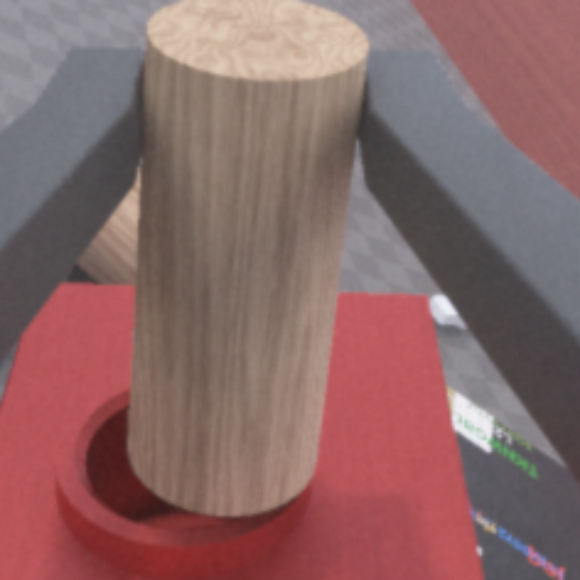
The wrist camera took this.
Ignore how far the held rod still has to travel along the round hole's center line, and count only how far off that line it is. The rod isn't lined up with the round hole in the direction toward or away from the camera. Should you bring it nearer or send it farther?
Farther

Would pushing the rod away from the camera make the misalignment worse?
No

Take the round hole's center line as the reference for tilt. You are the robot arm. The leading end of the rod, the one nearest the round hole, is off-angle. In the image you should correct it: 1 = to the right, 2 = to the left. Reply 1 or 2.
1

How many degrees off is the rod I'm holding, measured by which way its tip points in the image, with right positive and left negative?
-3°

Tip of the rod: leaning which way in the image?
Left

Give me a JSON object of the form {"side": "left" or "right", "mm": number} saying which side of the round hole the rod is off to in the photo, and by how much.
{"side": "right", "mm": 5.2}
